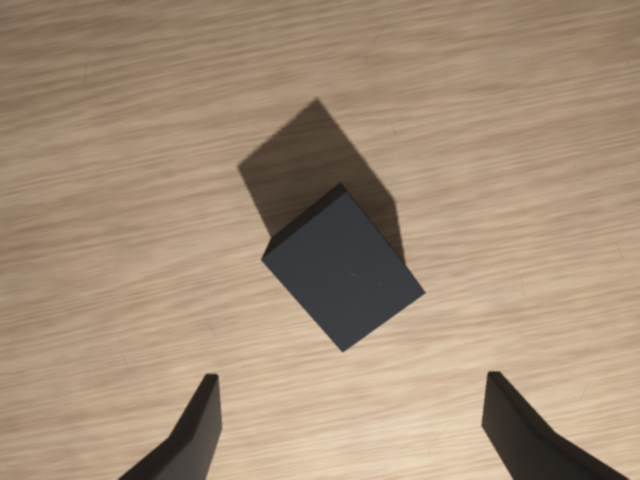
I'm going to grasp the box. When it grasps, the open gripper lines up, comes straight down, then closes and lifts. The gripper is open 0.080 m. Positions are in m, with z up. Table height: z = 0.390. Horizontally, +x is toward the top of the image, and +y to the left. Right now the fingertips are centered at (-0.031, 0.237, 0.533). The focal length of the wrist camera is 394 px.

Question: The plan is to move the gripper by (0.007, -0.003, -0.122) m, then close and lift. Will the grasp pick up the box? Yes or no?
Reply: No

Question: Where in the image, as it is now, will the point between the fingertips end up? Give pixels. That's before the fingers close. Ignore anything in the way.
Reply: (339, 260)

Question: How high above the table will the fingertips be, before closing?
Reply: 0.022 m

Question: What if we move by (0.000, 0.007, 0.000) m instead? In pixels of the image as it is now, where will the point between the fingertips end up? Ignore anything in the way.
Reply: (330, 401)
